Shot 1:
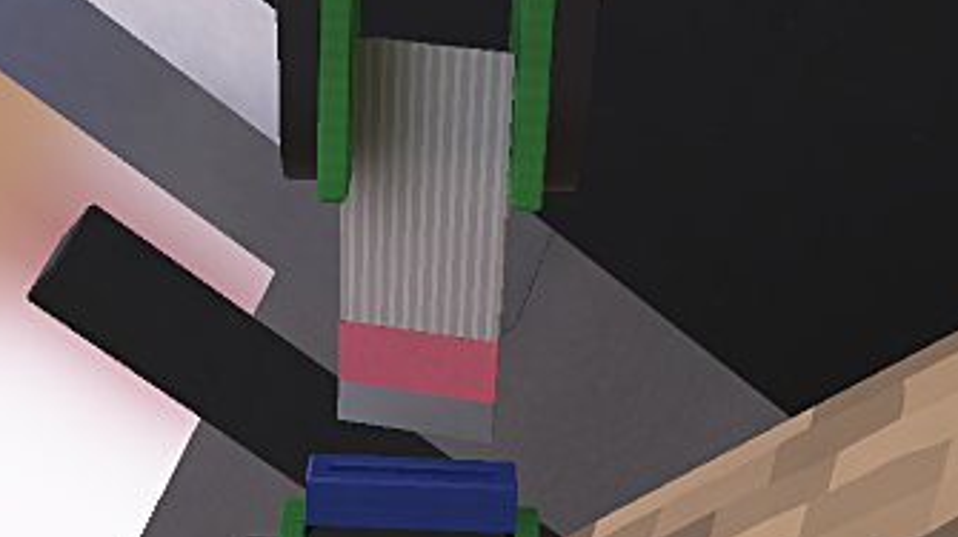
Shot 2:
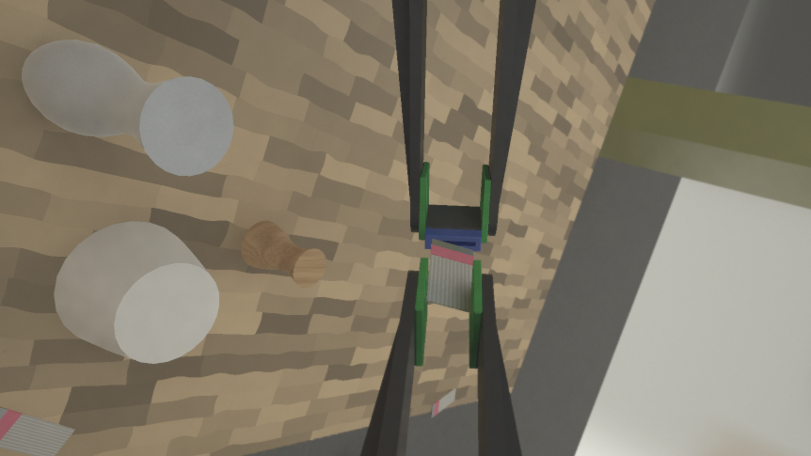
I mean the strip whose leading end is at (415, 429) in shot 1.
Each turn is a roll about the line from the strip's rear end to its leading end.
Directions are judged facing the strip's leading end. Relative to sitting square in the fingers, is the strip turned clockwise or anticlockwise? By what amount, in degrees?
Anticlockwise, 15°
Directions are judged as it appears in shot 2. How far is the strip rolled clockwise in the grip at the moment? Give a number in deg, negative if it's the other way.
+15
